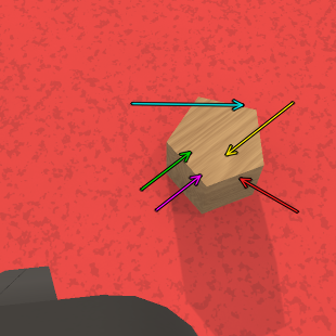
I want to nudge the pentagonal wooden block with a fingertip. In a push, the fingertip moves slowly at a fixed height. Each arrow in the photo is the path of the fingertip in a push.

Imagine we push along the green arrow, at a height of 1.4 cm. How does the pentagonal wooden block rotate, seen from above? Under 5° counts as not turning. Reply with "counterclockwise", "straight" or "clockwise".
clockwise
